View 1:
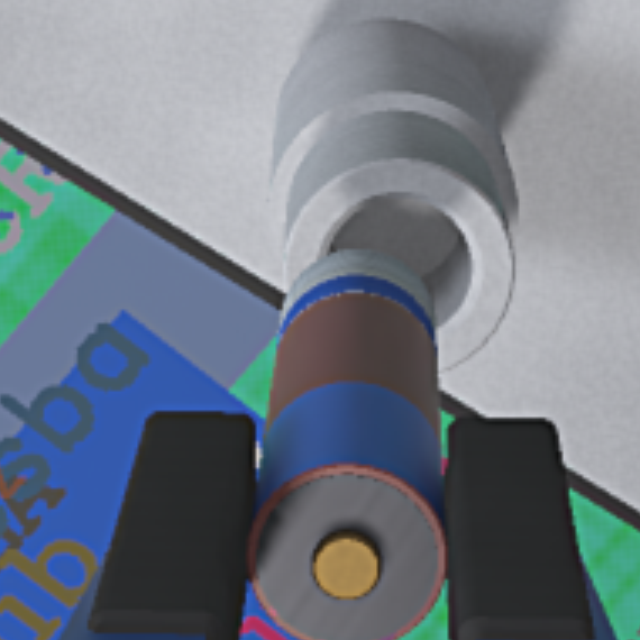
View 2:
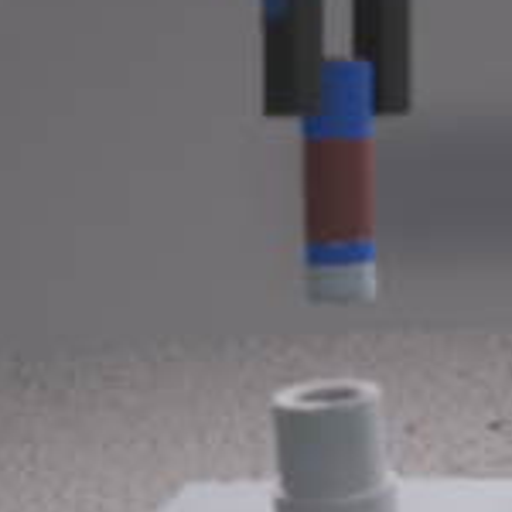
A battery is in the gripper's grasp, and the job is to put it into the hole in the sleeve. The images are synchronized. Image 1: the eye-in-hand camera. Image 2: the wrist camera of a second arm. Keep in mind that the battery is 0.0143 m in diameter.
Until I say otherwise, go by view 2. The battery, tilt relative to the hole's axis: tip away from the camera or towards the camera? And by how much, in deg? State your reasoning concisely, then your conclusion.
If it were straight, the battery would be seen about 82° from end-on
It's seen about 83° from end-on
Its back end leans 83 - 82 = 1° away from the camera, so its tip points towards the camera
=> 1° towards
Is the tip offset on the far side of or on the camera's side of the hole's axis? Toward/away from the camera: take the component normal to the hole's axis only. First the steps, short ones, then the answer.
View 2: tip at (341, 299), hole at (326, 393)
View 1: tip at (358, 322), hole at (399, 272)
Let g be the gap along the axis, d the offset away from view 2's camera, and s the offset to the right in view 2
s ≈ 4.6 mm
In view 2 it looks 19.5 mm out along the axis: 0.97 g + 0.23 d = 19.5
In view 1 it looks -4.3 mm across the axis (right is positive): -0.69 d - 0.72 s = -4.3
Solving: g = 19.8 mm, d = 1.4 mm
=> far side
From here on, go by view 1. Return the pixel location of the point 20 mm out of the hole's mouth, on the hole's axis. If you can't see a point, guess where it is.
(406, 341)
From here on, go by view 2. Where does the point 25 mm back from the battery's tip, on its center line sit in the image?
(337, 181)
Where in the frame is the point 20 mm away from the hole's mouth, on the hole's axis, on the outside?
(319, 301)
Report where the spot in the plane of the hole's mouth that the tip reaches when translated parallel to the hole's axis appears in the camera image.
(347, 390)
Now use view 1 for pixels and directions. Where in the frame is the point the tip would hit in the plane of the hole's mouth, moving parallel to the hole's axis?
(355, 255)
